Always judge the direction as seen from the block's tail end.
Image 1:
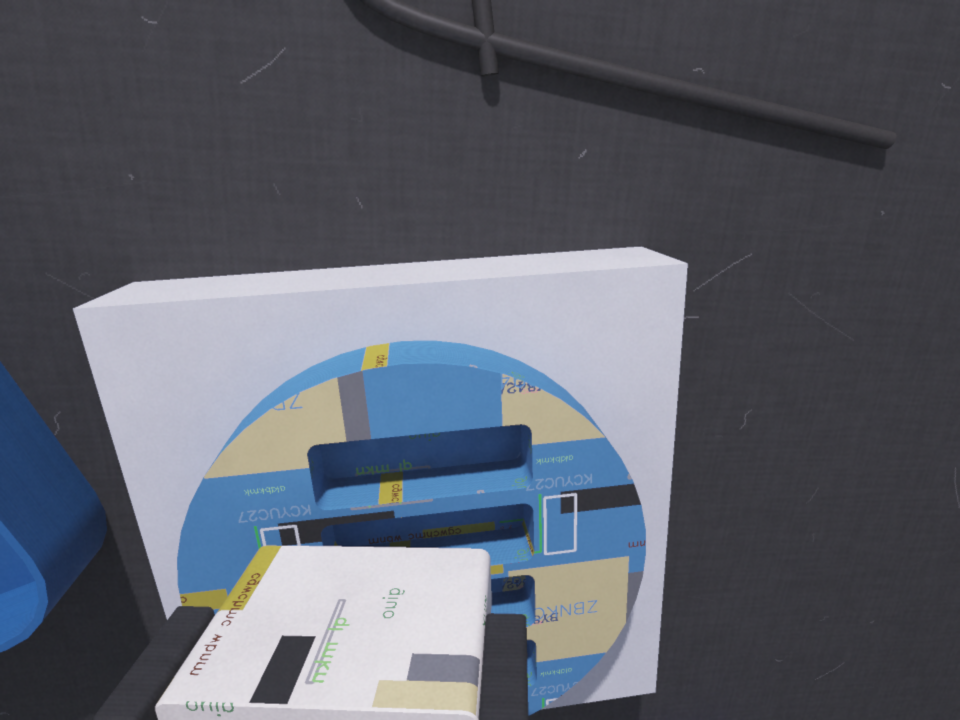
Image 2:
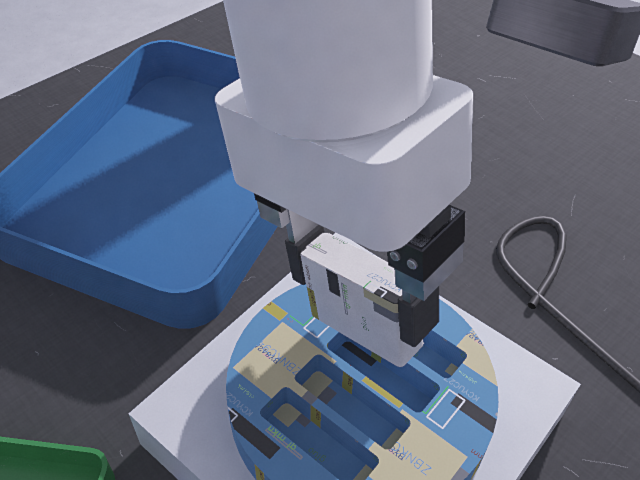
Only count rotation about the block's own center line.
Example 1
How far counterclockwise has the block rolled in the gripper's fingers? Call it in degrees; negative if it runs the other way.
0

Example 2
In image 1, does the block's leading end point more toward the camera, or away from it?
away
